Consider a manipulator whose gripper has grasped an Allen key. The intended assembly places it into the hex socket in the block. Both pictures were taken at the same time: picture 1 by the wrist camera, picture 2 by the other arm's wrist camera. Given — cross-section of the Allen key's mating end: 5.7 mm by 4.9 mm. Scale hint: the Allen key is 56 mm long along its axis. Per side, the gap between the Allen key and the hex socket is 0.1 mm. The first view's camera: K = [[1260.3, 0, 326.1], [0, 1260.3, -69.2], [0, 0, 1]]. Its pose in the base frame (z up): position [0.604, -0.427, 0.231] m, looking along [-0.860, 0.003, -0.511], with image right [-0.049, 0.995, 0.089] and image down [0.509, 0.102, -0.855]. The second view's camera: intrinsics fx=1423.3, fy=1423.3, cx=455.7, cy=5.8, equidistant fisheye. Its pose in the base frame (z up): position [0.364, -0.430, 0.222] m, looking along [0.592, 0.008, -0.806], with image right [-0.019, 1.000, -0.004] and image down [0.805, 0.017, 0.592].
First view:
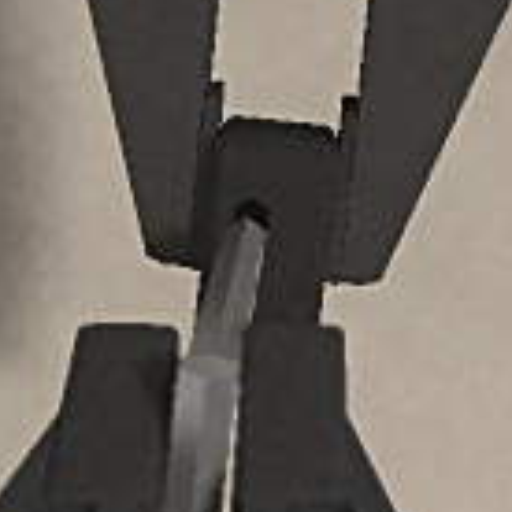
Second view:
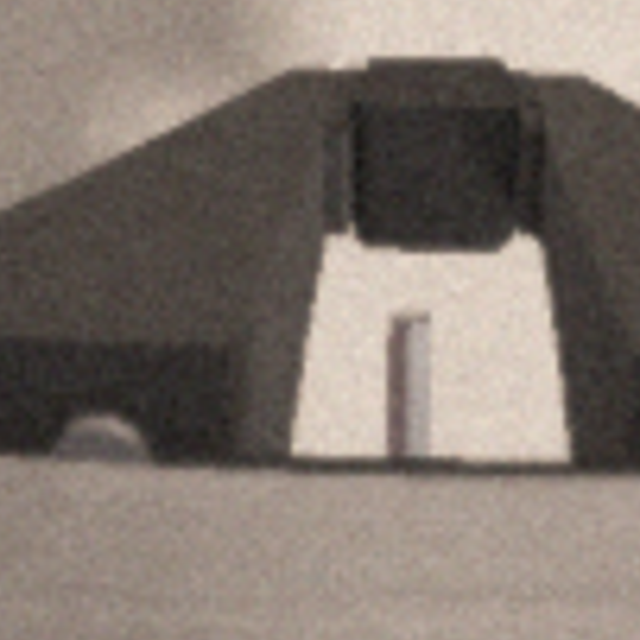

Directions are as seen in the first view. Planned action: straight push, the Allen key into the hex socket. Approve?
Yes. It's lined up and straight, so slide it straight in.
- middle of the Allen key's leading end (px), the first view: (245, 239)
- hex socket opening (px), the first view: (249, 219)
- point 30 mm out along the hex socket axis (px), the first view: (234, 285)
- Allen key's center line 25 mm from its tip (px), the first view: (230, 299)
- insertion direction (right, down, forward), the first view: [0.00, -0.02, 1.00]
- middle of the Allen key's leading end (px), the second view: (410, 314)
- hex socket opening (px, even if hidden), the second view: (411, 227)
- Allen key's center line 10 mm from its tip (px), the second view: (409, 395)
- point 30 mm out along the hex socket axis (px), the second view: (409, 470)
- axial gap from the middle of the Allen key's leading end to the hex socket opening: 10.2 mm
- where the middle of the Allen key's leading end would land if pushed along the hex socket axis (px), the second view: (411, 227)
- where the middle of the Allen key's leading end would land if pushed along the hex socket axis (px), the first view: (249, 219)
